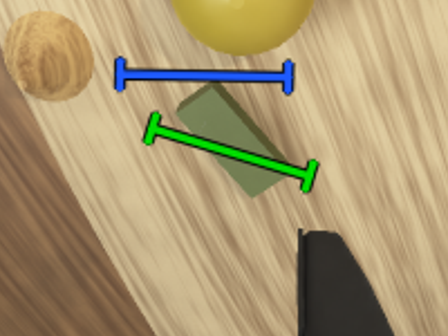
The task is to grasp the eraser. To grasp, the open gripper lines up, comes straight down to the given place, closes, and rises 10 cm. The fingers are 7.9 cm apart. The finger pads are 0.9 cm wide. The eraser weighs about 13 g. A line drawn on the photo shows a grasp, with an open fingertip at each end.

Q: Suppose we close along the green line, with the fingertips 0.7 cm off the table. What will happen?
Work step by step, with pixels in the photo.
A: Open fingertips: (152, 128) and (309, 176)
Way in: clear.
The fingers overlap it by 0.5 cm from their tips.
Width at the pads: 4.3 cm
Once gripped, the pads press on it about 10° from head-on.
Weight: about 13 g
Center of mass: (233, 139), 1.1 cm horizontally from the middle of where it's gripped
The pads can hold that.
Answer: It's held firmly, and lifts cleanly.
